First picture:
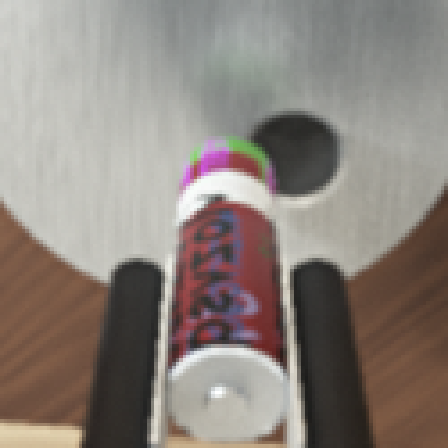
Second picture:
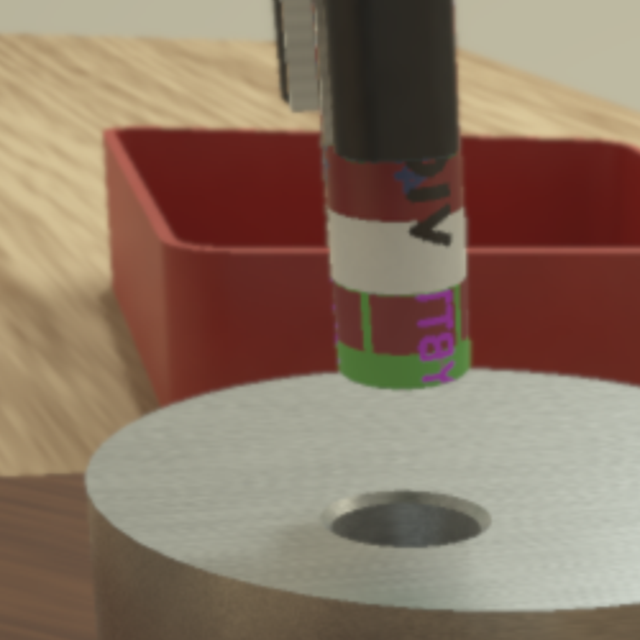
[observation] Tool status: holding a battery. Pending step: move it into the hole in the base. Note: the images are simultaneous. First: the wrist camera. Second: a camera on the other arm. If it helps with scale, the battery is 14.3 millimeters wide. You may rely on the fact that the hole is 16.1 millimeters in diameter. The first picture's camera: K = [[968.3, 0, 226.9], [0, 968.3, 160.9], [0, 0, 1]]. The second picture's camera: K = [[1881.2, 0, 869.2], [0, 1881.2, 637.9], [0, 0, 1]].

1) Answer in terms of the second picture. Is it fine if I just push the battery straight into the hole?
Not yet. Tilt the battery's rear end 3 degrees to the right and 5 degrees further from the camera, pivoting on its tip. Shift the battery 10.9 mm nearer to the camera. Then push it straight in.
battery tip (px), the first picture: (227, 177)
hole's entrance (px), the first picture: (294, 159)
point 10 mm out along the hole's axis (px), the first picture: (294, 184)
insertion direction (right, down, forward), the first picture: [0.07, -0.42, 0.91]
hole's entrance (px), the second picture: (406, 518)
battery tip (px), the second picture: (405, 369)
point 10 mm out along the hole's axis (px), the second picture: (406, 430)
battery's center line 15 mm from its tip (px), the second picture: (397, 238)
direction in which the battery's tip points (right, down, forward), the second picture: [-0.06, 0.88, 0.47]
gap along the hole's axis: 13.7 mm
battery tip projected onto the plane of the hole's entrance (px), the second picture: (405, 485)
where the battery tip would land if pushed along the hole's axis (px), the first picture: (232, 142)
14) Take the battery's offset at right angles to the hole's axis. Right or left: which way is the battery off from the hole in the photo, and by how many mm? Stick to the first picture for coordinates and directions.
Left, 10.7 mm
